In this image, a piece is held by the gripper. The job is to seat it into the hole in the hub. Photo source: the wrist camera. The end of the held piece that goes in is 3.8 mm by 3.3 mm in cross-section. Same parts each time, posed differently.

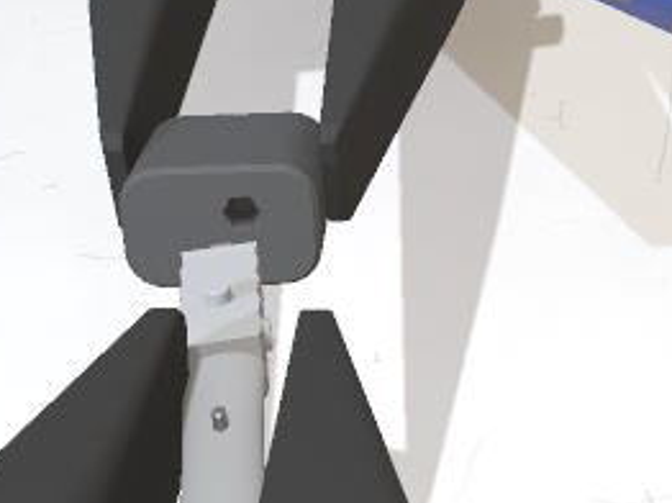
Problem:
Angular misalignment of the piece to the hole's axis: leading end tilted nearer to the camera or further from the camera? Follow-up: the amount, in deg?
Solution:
Further, 6°
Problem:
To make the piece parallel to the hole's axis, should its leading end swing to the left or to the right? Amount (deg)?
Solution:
Right, 8°
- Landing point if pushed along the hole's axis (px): (242, 199)

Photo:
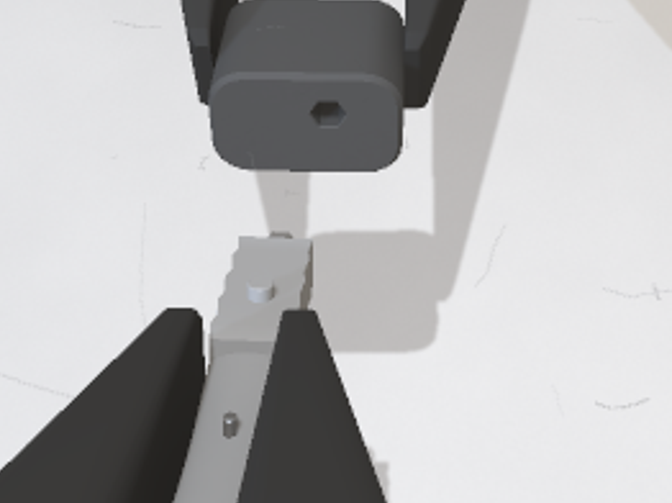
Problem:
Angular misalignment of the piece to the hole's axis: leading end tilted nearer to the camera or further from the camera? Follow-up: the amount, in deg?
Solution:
Further, 17°
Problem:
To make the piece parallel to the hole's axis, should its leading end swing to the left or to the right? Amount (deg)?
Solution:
Left, 3°
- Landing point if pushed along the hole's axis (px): (298, 115)

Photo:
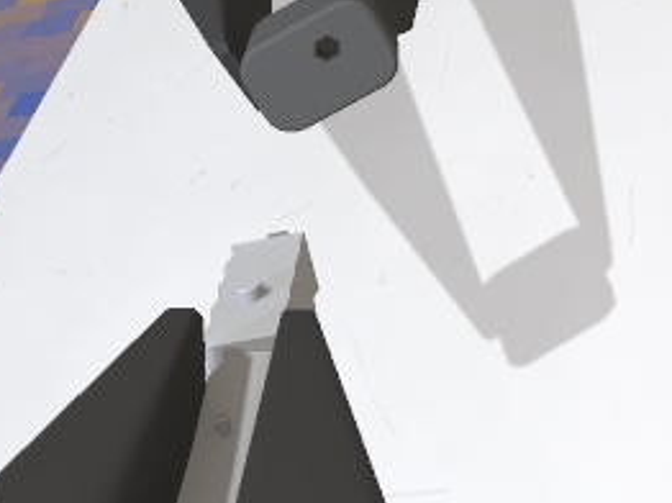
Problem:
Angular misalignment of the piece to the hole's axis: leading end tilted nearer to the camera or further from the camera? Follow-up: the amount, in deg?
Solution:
Nearer, 1°
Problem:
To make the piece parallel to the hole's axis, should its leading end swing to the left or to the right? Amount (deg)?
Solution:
Left, 2°
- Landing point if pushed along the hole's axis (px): (314, 57)

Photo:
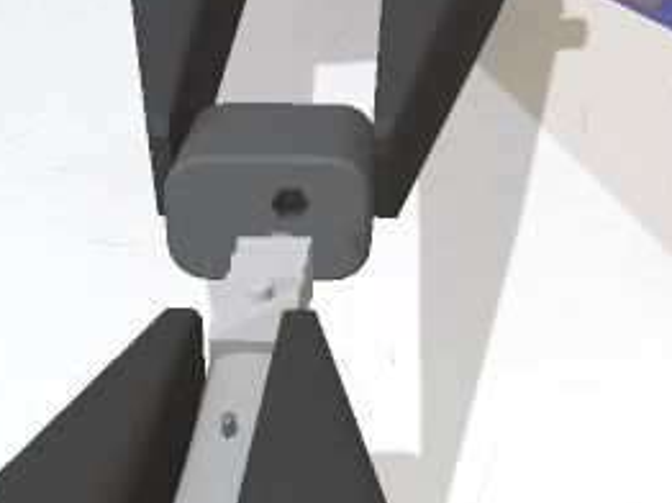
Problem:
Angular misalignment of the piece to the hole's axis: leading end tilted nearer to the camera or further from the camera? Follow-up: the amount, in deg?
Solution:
0°
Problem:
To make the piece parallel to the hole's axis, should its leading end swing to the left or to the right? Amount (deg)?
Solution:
0°
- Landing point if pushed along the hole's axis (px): (290, 205)

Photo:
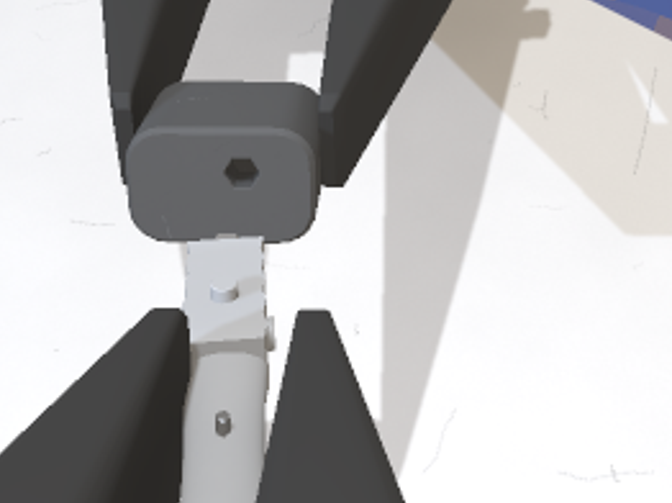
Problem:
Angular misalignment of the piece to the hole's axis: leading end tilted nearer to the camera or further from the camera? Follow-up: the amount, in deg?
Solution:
Further, 3°
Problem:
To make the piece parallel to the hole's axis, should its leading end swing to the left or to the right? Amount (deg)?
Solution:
Right, 8°
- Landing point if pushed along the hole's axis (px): (255, 161)
